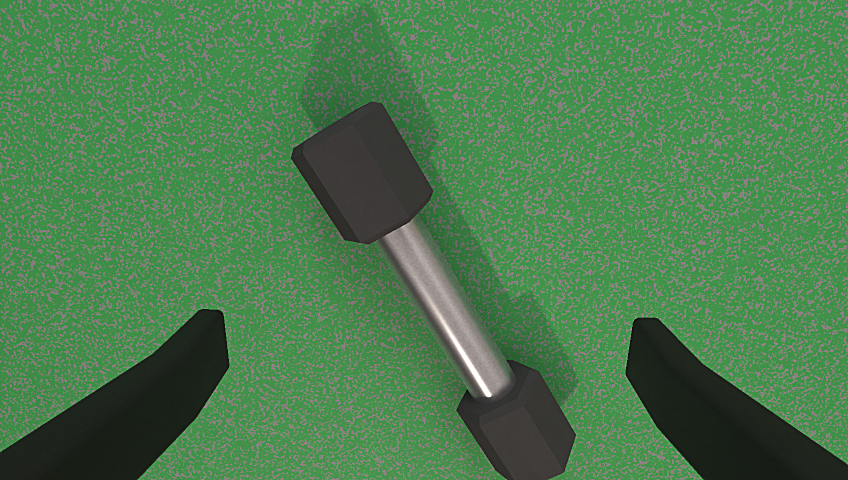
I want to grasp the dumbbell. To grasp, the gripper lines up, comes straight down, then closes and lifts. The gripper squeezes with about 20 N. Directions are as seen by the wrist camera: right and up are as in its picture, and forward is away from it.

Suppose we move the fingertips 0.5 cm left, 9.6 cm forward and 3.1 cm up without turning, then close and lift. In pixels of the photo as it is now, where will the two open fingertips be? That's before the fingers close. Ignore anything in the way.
(293, 227) and (533, 231)

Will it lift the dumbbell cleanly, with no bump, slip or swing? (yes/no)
no

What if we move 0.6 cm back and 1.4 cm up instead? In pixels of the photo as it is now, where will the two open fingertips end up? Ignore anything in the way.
(217, 287) and (638, 294)

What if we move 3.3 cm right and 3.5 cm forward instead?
(369, 320) and (692, 327)

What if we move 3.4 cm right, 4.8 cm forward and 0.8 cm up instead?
(374, 291) and (676, 296)
